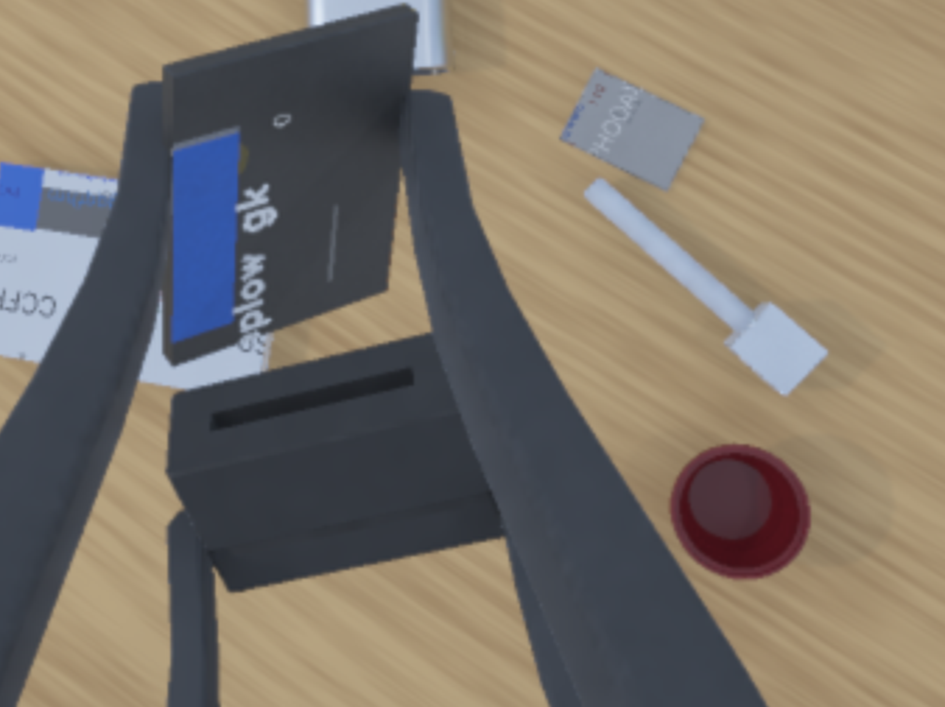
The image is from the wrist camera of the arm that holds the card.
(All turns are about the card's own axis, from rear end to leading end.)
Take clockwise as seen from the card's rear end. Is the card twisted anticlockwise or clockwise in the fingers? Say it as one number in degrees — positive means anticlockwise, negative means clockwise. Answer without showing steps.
30
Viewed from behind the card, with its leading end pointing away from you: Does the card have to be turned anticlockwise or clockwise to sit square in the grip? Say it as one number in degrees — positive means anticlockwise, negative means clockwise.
-30
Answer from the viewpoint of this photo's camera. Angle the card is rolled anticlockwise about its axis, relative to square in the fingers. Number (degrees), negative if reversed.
30
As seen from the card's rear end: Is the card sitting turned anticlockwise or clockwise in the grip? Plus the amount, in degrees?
anticlockwise, 30 deg
